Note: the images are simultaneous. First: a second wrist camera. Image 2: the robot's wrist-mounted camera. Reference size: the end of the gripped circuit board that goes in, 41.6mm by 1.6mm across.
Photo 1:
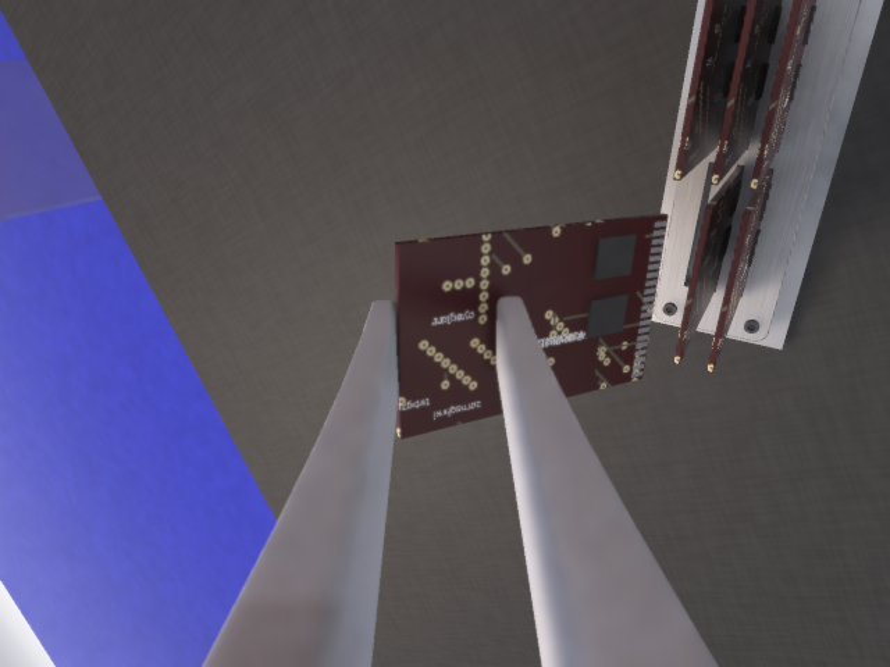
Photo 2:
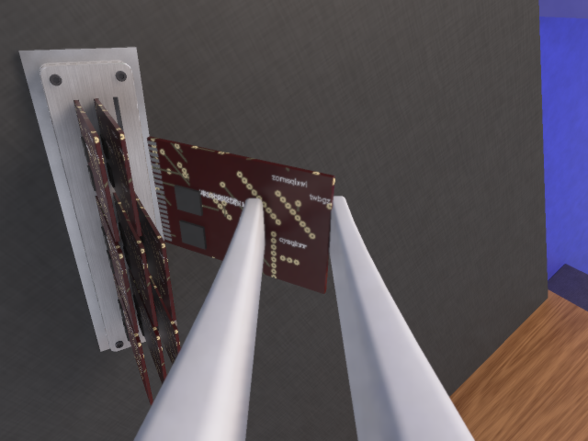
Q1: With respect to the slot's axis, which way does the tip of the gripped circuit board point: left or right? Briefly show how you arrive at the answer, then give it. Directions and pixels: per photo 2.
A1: Tip at [157, 192]
50 mm back along its center line: [281, 226]
If it were straight, that would be at [205, 260]
The difference has a component of 90.5 px right
At about 3.27 px/mm, that's 90.5 / 3.27 = 27.7 mm
Its tail end leans asin(27.7 / 50) = 34° that way, so its tip points left
Answer: Left

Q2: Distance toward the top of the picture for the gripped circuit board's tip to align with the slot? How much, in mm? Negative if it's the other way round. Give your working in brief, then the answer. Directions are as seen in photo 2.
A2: Tip at [157, 192], slot at [123, 141]
Gap along the axis ≈ 70.2 mm
Pushed straight in, it lands at [120, 140]
Its miss has a component of 1.3 px toward the top of the picture
Scale that way ≈ 2.03 px/mm
Offset = 1.3 / 2.03 = 0.6 mm
Answer: -0.6

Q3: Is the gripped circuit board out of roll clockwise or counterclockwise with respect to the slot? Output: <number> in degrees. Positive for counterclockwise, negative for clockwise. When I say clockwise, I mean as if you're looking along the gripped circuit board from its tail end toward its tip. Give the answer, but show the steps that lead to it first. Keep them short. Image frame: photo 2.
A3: Across its tip, its midline runs from [148, 137] to [165, 240]
Matched to the slot, that would run from [149, 136] to [164, 241]
So it's rolled about 2° counterclockwise
Answer: 2
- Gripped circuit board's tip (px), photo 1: [652, 299]
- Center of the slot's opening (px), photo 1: [699, 227]
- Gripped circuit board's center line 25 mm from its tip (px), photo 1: [568, 315]
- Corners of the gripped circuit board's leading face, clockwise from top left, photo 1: [663, 214], [669, 215], [643, 377], [638, 375]
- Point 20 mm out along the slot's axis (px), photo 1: [687, 242]
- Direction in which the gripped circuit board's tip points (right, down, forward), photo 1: [0.89, -0.16, 0.42]
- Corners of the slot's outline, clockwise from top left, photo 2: [112, 97], [117, 96], [132, 180], [128, 181]
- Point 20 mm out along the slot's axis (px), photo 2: [131, 152]
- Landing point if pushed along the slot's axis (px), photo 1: [702, 229]

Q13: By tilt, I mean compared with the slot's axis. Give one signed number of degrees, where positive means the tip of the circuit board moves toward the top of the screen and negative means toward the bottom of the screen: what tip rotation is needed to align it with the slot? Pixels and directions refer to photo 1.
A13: 2

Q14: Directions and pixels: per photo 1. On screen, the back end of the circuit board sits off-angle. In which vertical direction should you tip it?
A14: Down

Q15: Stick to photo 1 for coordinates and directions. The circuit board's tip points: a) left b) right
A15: b

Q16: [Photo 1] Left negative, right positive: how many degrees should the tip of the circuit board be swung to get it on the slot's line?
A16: -34°
